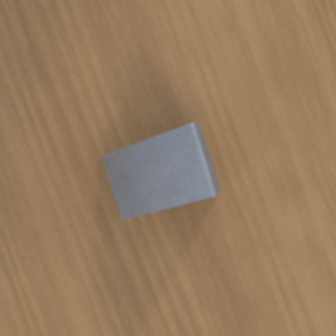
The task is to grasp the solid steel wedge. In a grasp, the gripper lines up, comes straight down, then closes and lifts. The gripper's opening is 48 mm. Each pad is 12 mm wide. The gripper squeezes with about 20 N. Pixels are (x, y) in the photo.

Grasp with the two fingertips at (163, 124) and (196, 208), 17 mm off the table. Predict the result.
It's held firmly, and lifts cleanly.
